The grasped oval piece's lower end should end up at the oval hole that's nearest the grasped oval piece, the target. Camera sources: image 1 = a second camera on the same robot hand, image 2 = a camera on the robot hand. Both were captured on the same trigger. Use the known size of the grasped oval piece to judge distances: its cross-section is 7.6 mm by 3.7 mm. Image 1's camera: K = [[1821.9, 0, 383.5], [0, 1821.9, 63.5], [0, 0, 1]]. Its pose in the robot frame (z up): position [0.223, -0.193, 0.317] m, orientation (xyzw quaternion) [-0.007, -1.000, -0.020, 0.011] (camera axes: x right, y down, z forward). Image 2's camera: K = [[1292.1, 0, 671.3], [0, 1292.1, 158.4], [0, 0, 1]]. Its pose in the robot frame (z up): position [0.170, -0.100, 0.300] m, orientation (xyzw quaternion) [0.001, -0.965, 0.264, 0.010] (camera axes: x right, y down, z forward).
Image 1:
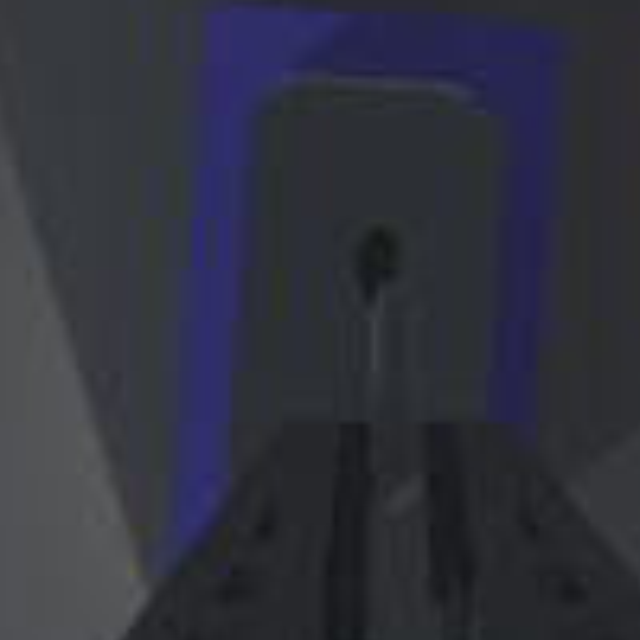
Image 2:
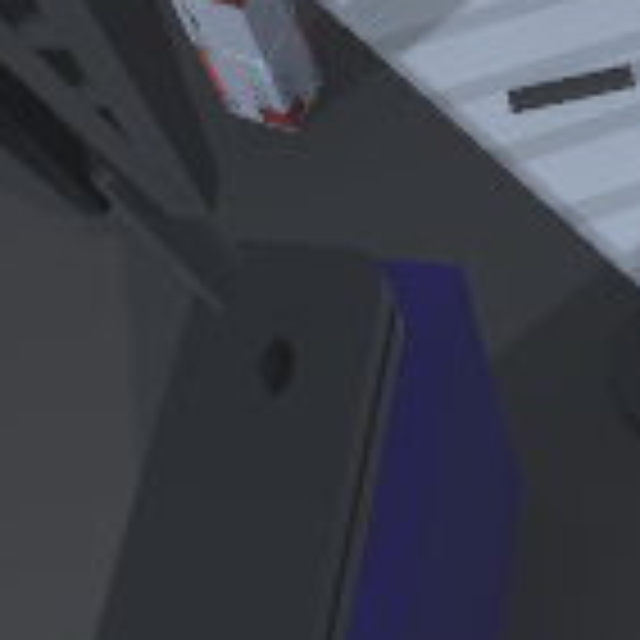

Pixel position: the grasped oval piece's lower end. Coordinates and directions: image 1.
[394, 320]

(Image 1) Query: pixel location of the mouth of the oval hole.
[377, 270]

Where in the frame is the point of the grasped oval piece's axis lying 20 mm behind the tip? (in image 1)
[395, 391]

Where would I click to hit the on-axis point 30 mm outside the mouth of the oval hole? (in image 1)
[384, 325]

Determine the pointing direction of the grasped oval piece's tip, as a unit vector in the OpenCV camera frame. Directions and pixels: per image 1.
[0.00, -0.13, 0.99]

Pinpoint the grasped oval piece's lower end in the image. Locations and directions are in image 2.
[227, 279]

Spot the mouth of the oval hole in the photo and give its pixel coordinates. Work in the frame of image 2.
[277, 365]

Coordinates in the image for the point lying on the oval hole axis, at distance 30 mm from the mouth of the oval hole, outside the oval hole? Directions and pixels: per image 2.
[213, 269]

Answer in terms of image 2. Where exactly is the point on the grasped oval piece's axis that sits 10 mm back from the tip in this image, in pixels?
[198, 247]

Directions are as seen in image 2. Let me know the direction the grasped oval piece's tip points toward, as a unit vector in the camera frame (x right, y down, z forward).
[0.00, 0.43, 0.90]

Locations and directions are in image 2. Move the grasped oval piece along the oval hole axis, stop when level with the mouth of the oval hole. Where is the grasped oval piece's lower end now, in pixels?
[283, 366]

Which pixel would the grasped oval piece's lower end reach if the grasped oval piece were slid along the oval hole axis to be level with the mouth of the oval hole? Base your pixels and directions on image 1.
[386, 271]

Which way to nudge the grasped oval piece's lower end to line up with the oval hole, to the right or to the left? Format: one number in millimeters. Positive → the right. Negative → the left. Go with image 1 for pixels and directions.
-1

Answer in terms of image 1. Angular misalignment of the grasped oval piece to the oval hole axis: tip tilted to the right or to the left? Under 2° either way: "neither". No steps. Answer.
neither

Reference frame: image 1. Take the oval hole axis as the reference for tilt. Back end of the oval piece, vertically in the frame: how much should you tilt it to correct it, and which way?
5°, up

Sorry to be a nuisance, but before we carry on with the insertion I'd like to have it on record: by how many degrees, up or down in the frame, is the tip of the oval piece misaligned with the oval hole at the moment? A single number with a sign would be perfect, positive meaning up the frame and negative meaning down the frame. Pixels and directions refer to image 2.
+5°

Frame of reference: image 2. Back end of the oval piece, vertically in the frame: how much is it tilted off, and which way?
5°, down
